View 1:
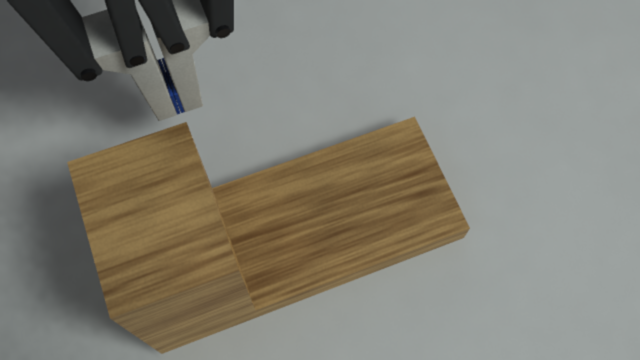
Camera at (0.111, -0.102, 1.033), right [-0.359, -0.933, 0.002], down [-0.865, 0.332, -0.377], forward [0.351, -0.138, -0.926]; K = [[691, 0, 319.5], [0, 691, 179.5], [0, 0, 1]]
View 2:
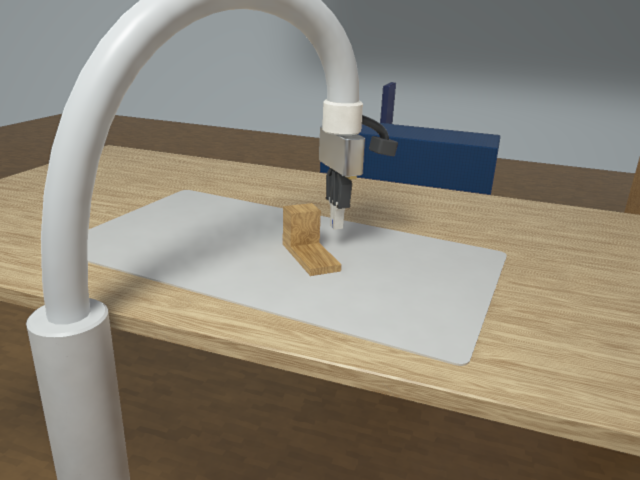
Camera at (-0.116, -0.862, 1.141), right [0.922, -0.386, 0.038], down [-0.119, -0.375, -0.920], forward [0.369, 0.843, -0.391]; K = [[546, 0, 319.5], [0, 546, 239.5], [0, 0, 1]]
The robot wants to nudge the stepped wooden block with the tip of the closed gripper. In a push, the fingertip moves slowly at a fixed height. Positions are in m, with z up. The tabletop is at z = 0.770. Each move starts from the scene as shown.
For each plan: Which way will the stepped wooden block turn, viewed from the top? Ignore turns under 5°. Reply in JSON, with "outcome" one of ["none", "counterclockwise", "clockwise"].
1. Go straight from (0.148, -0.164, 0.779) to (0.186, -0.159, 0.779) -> {"outcome": "counterclockwise"}
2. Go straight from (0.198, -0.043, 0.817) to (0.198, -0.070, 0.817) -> {"outcome": "none"}
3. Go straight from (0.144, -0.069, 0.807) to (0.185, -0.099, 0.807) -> {"outcome": "none"}
